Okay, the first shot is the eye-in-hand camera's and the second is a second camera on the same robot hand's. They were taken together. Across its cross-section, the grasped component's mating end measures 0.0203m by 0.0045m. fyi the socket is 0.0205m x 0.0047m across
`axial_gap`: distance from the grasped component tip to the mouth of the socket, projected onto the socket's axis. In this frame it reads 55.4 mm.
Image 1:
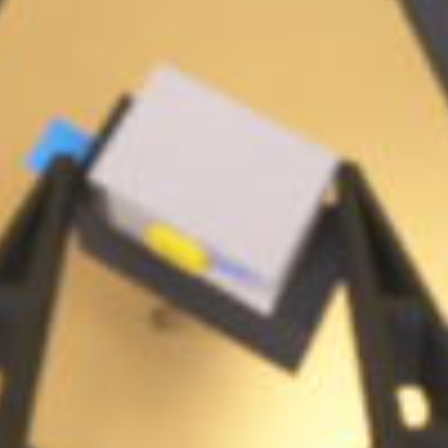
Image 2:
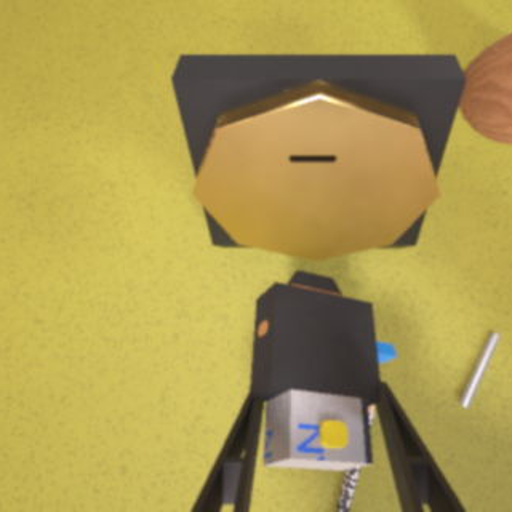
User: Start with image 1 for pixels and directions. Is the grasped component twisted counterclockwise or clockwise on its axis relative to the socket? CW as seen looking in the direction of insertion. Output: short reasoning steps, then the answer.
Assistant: Across its tip, its midline runs from (167, 257) to (252, 306)
Matched to the socket, that would run from (160, 280) to (258, 283)
So it's rolled about 28° clockwise
Answer: Clockwise
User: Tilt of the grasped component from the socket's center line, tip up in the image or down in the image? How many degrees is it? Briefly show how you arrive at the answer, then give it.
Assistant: Tip at (209, 281)
30 mm back along its center line: (212, 219)
If it were straight, that would be at (212, 241)
The difference has a component of 21.7 px up in the image
At about 8.32 px/mm, that's 21.7 / 8.32 = 2.6 mm
Its rear end leans asin(2.6 / 30) = 5° that way, so its tip points down in the image
Answer: Down, 5°
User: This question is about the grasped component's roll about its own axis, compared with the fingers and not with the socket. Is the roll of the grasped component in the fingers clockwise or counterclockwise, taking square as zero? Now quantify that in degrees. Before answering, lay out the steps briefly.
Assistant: Across its tip, its midline runs from (167, 257) to (252, 306)
Square in the fingers, that would run from (160, 280) to (258, 283)
So it's rolled about 28° clockwise
Answer: Clockwise, 28°
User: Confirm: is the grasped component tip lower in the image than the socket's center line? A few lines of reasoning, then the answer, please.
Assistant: Tip at (209, 281), socket at (205, 320)
Gap along the axis ≈ 55.4 mm
Pushed straight in, it lands at (206, 331)
Its miss has a component of 10.8 px down in the image
Scale that way ≈ 5.81 px/mm
Offset = 10.8 / 5.81 = 1.9 mm
Answer: Yes
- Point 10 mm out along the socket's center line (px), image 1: (205, 313)
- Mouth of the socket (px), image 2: (312, 158)
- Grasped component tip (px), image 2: (314, 275)
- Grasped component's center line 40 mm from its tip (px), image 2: (316, 419)
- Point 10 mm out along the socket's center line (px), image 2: (313, 176)
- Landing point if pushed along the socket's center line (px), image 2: (312, 155)
